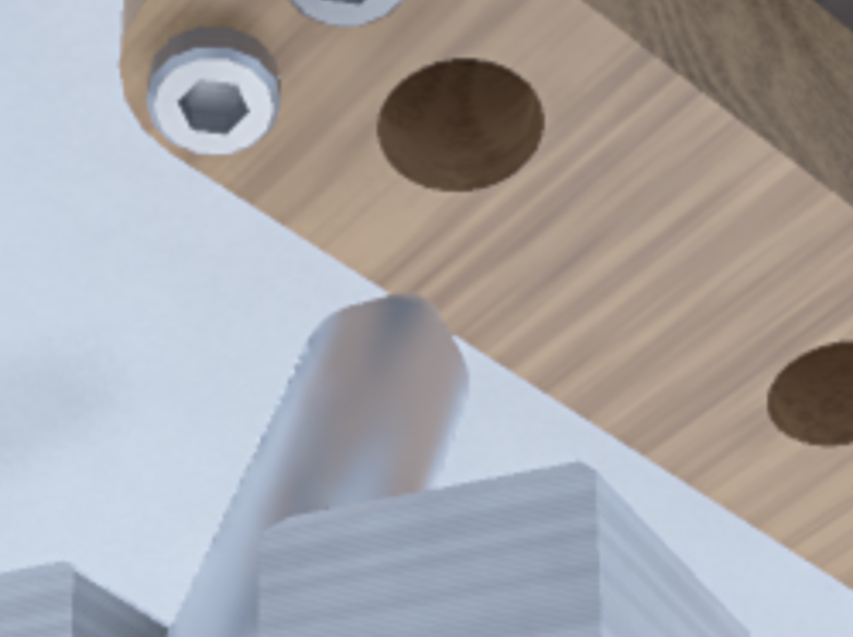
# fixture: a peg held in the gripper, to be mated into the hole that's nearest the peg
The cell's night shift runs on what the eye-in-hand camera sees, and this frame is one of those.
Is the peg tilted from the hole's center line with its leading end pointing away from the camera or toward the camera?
away
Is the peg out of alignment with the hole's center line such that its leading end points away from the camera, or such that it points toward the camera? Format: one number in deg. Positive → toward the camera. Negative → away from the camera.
-13
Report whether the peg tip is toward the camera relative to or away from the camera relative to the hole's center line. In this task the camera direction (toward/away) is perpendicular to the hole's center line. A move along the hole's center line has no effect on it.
away
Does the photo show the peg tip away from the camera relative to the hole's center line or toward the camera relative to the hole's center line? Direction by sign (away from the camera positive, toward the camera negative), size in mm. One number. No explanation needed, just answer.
2
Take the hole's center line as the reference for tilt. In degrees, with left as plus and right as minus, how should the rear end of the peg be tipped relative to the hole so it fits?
-13°
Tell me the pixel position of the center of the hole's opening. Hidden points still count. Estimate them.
(460, 127)
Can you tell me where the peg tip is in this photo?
(407, 325)
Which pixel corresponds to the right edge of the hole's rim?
(544, 121)
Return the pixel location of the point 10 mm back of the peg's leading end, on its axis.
(360, 437)
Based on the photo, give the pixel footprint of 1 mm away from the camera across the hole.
15.7
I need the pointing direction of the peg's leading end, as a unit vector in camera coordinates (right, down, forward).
[0.26, -0.64, 0.72]
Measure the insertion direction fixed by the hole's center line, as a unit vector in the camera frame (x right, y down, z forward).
[0.01, -0.81, 0.59]
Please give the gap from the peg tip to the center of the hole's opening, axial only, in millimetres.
12
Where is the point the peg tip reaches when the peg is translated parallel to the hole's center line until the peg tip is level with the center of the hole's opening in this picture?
(401, 155)
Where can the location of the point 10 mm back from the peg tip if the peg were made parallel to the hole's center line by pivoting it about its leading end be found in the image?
(413, 476)
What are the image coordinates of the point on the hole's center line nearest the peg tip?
(470, 296)
